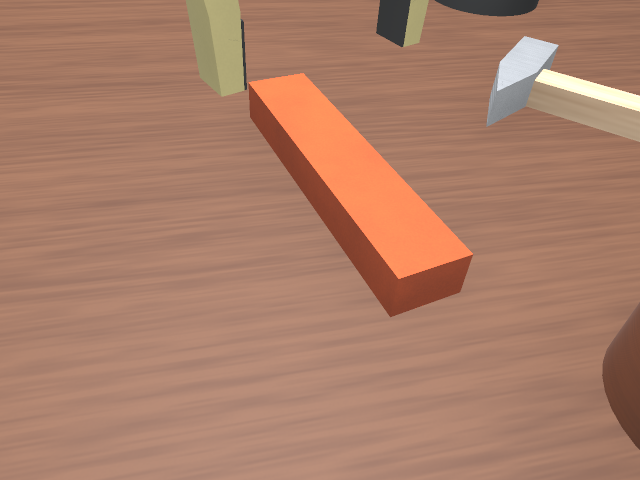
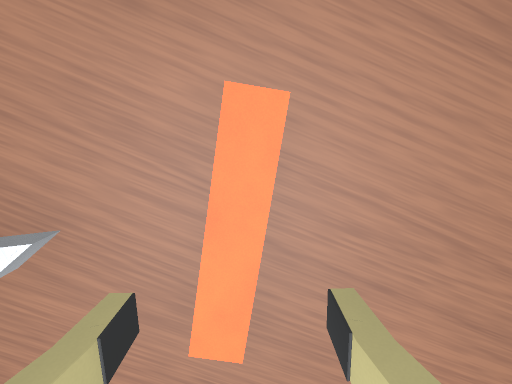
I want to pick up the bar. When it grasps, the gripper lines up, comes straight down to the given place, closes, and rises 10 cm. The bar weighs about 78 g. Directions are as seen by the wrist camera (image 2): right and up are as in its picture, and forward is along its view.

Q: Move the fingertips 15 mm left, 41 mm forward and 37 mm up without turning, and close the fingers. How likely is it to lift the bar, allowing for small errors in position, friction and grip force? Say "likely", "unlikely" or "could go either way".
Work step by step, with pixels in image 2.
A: Open fingertips: (142, 209) and (280, 207)
Their height above the table: 7 mm
Way in: clear.
The fingers overlap it by 12 mm from their tips.
Width at the pads: 30 mm
Once gripped, the pads press on it head-on.
Weight: about 78 g
Center of mass: (235, 230), 12 mm horizontally from the middle of where it's gripped
The pads can hold that.
Answer: likely
